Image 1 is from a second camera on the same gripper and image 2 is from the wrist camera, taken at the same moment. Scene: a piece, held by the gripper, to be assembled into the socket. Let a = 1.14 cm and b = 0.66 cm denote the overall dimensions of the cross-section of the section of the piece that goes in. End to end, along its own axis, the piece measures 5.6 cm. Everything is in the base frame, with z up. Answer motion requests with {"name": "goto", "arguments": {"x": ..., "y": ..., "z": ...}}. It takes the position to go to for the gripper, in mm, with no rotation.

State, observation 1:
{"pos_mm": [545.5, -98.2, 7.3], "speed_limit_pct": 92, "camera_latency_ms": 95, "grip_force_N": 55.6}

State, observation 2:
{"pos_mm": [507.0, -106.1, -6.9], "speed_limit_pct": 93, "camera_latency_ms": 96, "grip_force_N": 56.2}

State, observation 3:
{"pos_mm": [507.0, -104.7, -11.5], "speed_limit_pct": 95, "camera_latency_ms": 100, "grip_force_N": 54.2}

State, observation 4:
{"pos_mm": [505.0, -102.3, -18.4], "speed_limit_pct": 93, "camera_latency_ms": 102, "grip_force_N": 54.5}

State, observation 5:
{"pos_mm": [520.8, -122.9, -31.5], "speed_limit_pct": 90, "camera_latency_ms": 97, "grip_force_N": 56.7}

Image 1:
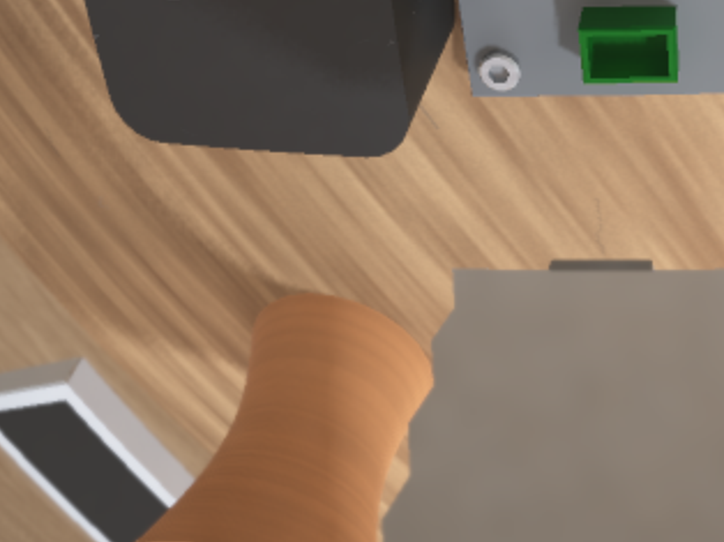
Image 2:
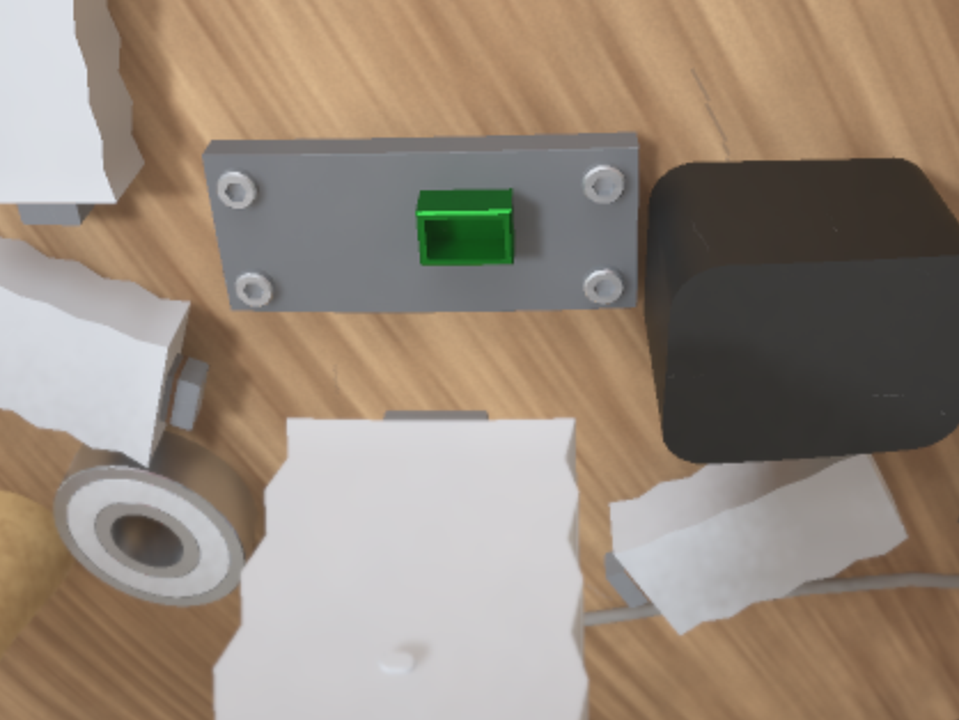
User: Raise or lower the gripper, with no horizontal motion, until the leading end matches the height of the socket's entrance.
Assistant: {"name": "goto", "arguments": {"x": 520.8, "y": -122.9, "z": -78.6}}

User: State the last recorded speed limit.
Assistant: 90%

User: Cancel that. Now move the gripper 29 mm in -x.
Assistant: {"name": "goto", "arguments": {"x": 491.8, "y": -122.9, "z": -31.5}}
